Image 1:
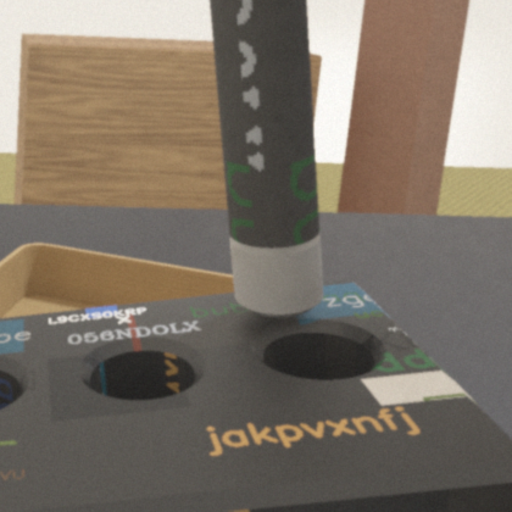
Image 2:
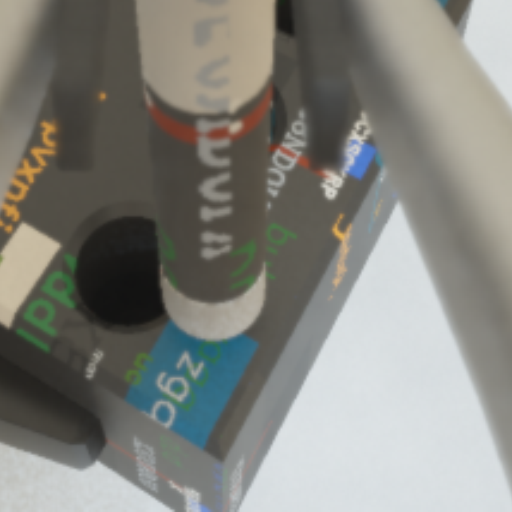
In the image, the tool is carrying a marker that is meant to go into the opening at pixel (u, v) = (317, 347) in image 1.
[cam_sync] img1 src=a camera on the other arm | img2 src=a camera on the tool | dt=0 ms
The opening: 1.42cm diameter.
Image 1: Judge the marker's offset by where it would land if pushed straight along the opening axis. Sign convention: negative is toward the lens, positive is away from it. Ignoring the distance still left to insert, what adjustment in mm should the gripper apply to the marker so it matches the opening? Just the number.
-10.2
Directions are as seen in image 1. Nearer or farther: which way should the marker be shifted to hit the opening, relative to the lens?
Nearer
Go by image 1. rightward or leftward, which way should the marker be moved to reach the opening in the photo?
rightward
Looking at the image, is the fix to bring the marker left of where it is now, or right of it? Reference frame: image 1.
The fix is to bring it right.
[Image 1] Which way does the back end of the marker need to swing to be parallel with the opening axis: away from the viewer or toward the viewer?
away
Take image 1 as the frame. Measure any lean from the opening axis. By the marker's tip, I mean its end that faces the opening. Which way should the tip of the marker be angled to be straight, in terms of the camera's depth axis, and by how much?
Toward the camera, 2°
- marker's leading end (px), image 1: [278, 300]
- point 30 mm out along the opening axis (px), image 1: [308, 130]
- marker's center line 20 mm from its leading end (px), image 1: [269, 171]
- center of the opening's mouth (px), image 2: [130, 265]
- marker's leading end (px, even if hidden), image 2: [213, 292]
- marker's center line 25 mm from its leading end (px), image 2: [210, 192]
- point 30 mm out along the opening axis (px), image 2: [117, 152]
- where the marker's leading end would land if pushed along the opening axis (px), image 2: [213, 298]
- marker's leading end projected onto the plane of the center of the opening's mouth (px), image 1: [279, 312]
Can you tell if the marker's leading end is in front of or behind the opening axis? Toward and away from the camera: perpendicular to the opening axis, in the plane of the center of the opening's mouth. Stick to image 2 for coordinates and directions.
in front
